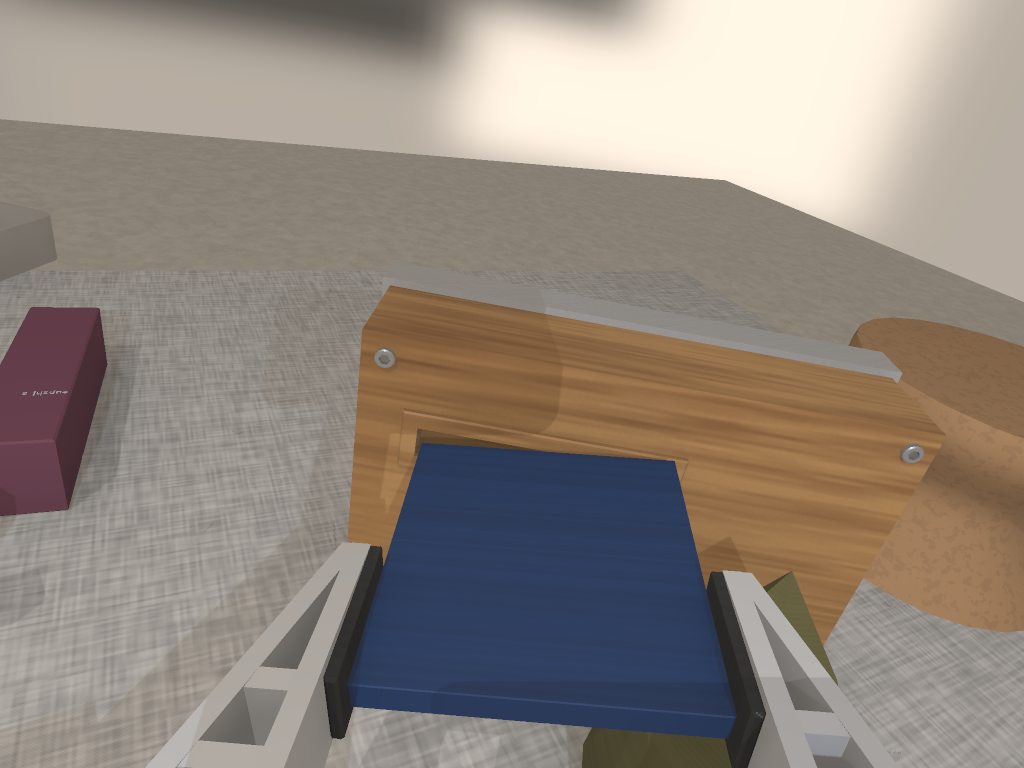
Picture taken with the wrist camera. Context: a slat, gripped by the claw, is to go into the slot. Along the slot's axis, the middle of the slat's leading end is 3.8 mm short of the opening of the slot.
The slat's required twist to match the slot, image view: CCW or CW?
CW
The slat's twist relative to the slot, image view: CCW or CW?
CCW
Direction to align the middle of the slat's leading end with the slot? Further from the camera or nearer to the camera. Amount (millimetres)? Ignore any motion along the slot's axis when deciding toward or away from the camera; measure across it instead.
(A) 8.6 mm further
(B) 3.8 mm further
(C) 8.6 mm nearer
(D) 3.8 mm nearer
B
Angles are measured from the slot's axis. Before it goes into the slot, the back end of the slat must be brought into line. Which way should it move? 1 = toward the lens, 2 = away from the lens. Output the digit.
1
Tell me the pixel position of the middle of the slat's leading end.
[546, 460]
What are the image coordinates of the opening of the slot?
[540, 464]
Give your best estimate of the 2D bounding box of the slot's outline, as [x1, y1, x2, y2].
[414, 428, 667, 499]
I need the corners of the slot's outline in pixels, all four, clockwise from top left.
[417, 428], [667, 473], [658, 499], [414, 455]
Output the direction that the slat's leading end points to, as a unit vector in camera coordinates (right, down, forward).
[0.06, -0.51, 0.86]
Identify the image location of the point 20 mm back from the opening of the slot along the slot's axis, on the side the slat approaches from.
[538, 521]
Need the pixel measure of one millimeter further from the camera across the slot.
3.6
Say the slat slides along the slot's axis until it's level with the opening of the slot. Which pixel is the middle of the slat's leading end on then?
[546, 451]
